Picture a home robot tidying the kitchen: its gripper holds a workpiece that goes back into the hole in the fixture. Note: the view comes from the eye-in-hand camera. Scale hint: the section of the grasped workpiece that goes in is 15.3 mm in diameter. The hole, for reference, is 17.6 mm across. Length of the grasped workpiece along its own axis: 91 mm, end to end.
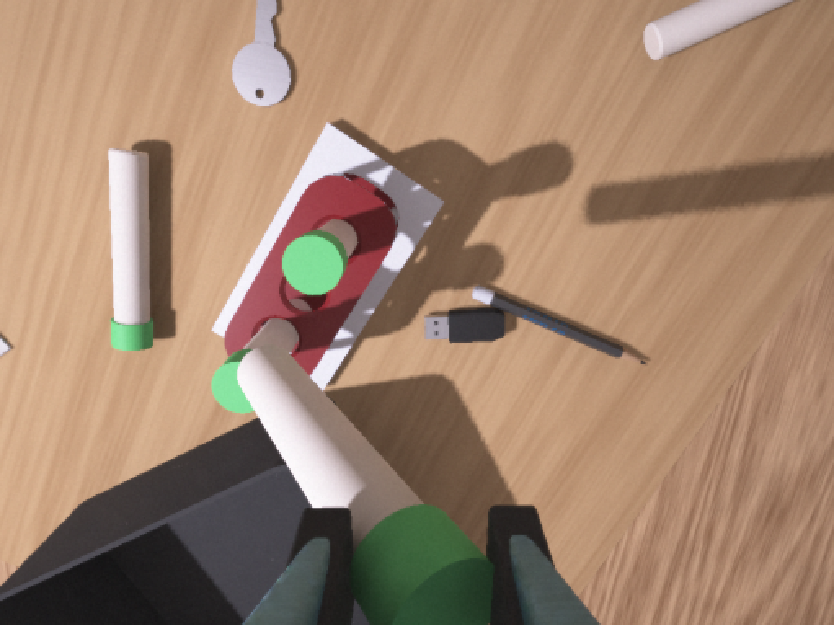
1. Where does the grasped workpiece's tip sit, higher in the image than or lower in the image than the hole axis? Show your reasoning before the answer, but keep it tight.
Leading end at [265, 370], hole at [305, 292]
Gap along the axis ≈ 78.4 mm
Pushed straight in, it lands at [315, 299]
Its miss has a component of 7.7 px down in the image
Scale that way ≈ 2.4 px/mm
Offset = 7.7 / 2.4 = 3.2 mm
Final answer: Lower
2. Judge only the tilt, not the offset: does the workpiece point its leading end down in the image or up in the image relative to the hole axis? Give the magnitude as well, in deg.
Up, 3 degrees
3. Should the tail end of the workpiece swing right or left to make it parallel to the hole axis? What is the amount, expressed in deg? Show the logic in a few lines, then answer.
Leading end at [265, 370]
50 mm back along its center line: [334, 463]
If it were straight, that would be at [194, 471]
The difference has a component of 129.7 px right
At about 5.32 px/mm, that's 129.7 / 5.32 = 24.4 mm
Its tail end leans asin(24.4 / 50) = 29° that way, so its leading end points left
Final answer: Left, 29 degrees
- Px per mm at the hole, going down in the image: 2.4
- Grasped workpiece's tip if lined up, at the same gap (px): [249, 359]
